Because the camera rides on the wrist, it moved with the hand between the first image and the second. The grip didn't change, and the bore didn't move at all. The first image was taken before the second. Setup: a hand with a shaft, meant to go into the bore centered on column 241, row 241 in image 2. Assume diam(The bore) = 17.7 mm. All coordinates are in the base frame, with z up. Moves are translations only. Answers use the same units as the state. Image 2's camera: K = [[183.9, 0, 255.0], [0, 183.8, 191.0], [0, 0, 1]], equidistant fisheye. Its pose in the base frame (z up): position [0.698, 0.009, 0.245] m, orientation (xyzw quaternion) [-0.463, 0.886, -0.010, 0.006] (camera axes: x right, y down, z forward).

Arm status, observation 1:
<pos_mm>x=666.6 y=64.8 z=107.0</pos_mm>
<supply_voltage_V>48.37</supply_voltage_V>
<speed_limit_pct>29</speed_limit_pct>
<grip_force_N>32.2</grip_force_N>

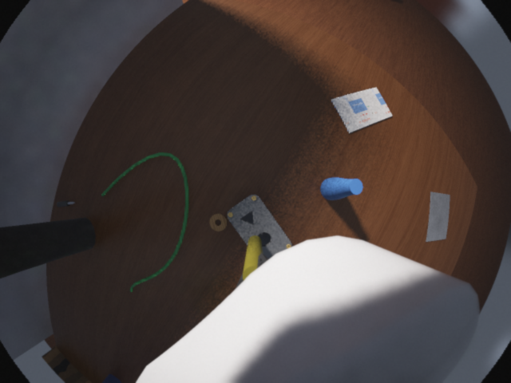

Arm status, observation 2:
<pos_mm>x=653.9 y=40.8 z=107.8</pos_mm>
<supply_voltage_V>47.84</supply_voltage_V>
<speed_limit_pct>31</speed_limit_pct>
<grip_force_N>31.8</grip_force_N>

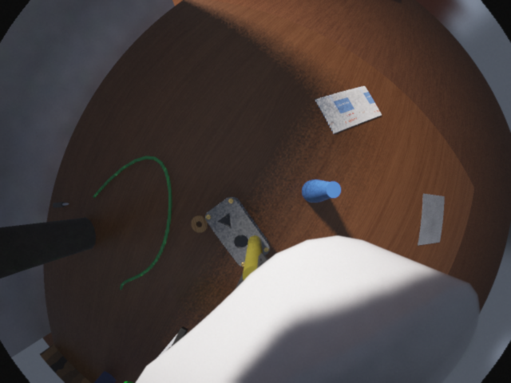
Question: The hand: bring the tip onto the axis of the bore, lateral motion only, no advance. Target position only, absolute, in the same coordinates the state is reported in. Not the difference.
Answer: x=662.4 y=54.4 z=107.8

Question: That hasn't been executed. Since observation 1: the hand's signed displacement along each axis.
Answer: x=-12.7 y=-24.0 z=0.8

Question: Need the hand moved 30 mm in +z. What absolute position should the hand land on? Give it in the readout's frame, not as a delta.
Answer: x=653.9 y=40.8 z=137.8
